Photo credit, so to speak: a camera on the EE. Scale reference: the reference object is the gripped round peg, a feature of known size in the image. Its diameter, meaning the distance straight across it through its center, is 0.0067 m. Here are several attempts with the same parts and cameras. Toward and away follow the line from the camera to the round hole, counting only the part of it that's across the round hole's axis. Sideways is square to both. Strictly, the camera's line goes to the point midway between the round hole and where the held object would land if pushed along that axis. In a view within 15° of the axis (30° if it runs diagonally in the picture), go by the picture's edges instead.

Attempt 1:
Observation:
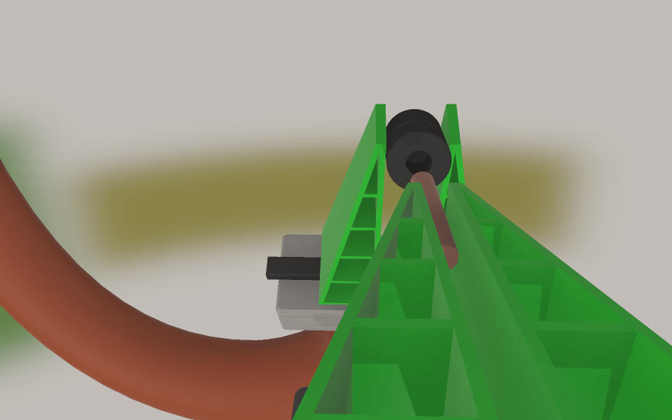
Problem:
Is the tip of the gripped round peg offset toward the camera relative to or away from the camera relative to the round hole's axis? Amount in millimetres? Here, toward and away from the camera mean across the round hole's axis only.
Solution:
Away, 2 mm

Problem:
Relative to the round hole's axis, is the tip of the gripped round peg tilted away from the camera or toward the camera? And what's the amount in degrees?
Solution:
Toward, 0.9°
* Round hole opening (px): (419, 162)
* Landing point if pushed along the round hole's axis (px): (419, 169)
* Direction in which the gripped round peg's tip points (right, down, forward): [0.01, -0.47, 0.88]

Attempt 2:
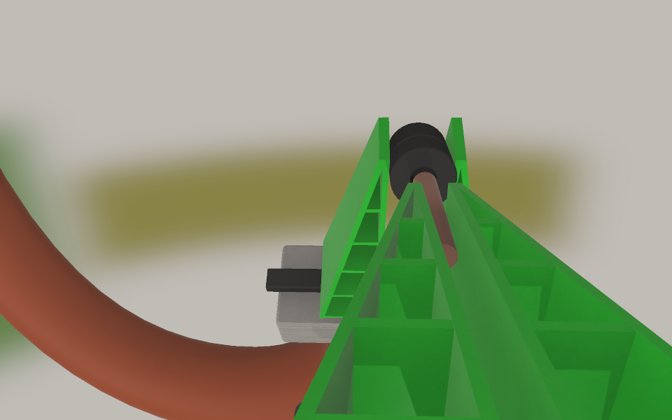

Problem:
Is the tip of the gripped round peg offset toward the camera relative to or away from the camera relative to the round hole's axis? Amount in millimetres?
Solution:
0 mm

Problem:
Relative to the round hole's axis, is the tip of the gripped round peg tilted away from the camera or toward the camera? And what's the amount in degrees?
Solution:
0.0°
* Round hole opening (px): (423, 179)
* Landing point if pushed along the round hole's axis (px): (423, 179)
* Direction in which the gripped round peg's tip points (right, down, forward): [0.04, -0.47, 0.88]

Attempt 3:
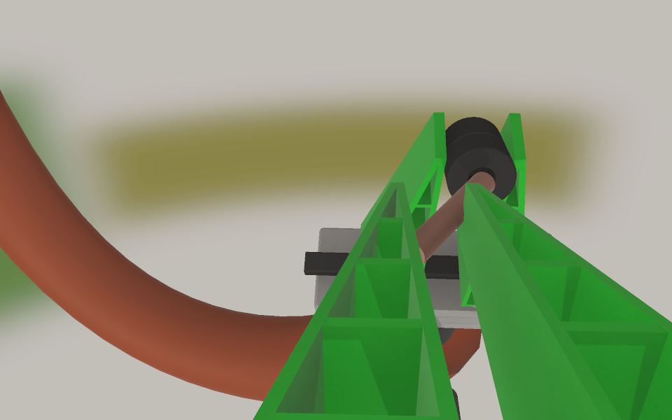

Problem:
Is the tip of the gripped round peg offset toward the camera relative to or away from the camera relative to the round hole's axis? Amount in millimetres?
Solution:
0 mm
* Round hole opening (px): (481, 179)
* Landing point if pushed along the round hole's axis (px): (481, 177)
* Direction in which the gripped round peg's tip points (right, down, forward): [0.59, -0.45, 0.67]

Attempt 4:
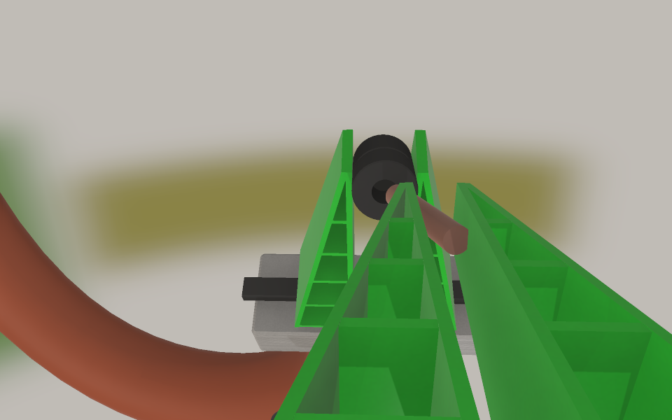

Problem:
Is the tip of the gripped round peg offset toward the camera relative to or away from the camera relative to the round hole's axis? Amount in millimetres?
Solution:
Away, 1 mm

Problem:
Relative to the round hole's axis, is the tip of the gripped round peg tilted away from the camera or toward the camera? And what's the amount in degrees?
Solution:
Away, 8.5°
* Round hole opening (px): (384, 191)
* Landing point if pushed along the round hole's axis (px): (396, 192)
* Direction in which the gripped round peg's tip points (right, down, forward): [-0.23, -0.28, 0.93]

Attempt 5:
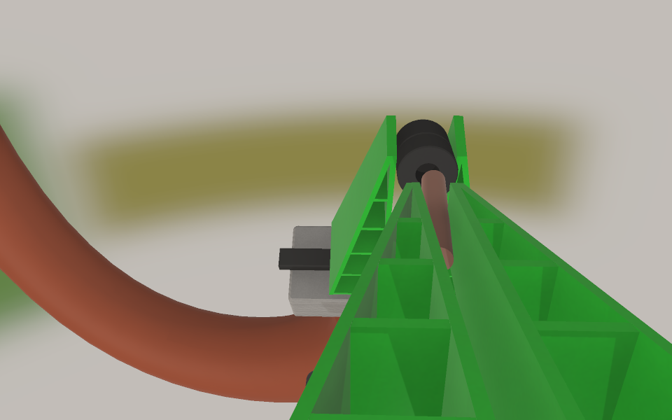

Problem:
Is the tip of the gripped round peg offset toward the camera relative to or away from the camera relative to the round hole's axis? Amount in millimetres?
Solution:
Toward, 7 mm

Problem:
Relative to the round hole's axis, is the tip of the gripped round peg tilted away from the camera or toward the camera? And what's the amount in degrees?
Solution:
Away, 2.7°
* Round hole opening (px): (427, 174)
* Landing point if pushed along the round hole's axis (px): (427, 155)
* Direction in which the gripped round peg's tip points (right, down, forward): [0.12, -0.50, 0.86]

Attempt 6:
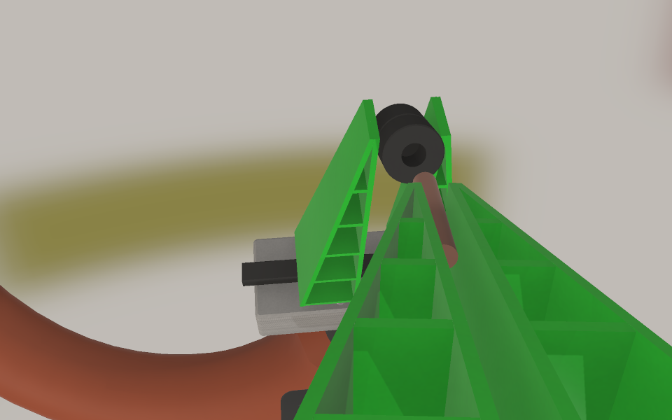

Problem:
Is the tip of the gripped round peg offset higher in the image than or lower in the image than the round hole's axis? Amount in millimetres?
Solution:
Lower, 3 mm

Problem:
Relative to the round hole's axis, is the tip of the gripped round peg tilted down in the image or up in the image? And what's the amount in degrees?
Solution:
Up, 0.4°
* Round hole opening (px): (413, 155)
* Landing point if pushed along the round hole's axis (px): (413, 165)
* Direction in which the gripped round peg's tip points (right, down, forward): [0.04, -0.47, 0.88]

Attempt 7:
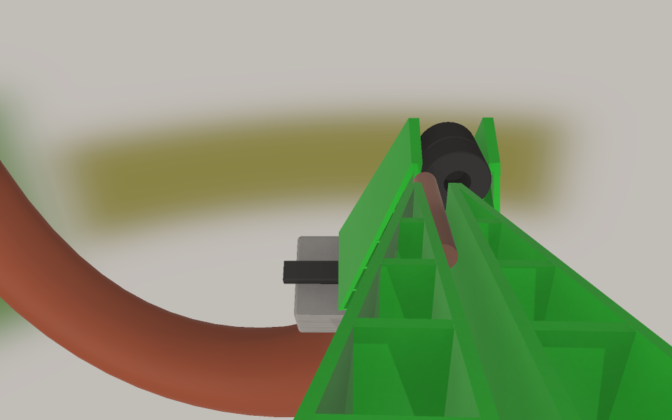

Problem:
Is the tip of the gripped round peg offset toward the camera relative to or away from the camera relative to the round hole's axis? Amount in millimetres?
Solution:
Toward, 4 mm

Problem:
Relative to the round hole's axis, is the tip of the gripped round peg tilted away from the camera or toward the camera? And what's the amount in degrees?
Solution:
Away, 3.5°
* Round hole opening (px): (457, 183)
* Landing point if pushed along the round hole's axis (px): (424, 182)
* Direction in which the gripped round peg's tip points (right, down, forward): [0.04, -0.47, 0.88]

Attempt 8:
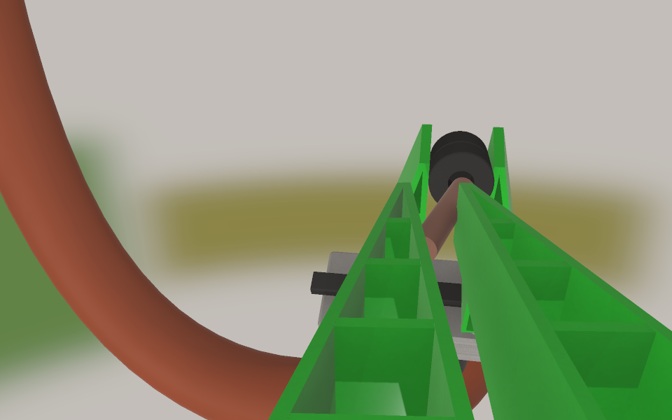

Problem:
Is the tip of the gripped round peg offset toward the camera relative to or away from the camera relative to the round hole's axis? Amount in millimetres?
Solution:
Toward, 2 mm

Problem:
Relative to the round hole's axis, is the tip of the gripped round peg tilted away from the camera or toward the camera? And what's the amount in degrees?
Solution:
Away, 3.0°
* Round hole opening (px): (461, 183)
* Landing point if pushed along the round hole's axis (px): (461, 177)
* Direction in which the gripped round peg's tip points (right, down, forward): [0.41, -0.38, 0.83]
